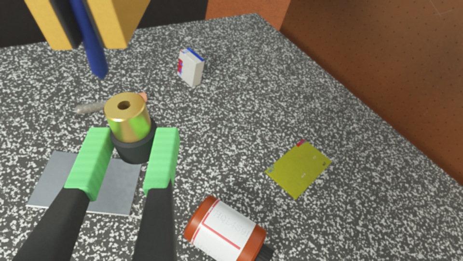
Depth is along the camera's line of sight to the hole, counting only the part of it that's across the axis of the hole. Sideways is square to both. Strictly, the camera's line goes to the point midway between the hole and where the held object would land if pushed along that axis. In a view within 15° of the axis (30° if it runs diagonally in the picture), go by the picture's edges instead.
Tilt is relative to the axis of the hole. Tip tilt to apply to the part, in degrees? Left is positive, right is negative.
-5°

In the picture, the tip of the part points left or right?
left

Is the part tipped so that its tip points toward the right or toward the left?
Its tip points toward the left.

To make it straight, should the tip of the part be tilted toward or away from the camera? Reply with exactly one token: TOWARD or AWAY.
TOWARD

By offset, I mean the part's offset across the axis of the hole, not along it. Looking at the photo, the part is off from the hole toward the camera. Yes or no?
Yes

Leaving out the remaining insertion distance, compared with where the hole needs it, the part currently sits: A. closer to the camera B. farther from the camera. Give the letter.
A
